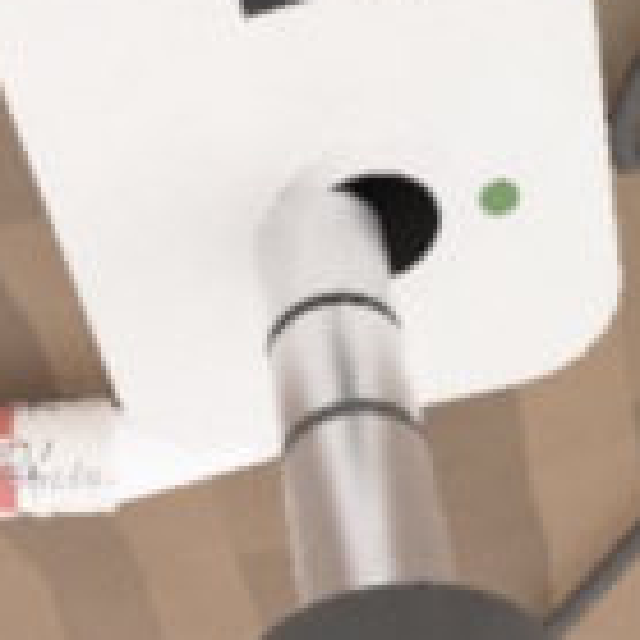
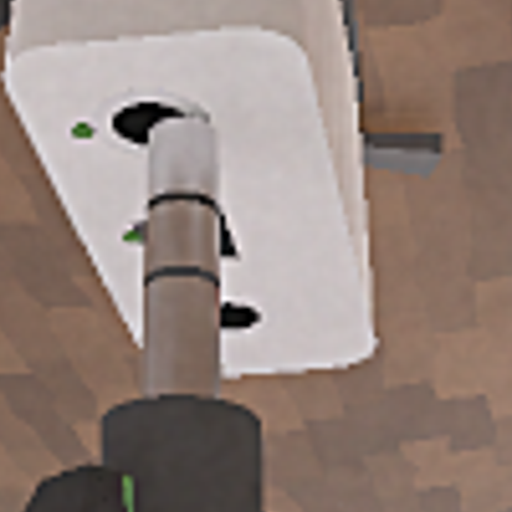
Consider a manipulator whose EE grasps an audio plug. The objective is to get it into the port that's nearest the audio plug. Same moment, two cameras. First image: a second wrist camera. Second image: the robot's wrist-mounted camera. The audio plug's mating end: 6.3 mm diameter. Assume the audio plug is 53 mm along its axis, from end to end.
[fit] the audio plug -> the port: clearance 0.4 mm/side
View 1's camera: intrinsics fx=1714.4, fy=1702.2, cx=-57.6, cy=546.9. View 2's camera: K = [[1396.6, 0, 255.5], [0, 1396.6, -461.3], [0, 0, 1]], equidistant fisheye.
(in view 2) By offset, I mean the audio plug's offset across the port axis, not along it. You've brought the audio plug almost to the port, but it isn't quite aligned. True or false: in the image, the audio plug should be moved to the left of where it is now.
True
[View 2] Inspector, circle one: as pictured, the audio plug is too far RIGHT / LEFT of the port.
Right
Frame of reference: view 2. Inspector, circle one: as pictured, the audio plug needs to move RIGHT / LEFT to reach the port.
Left
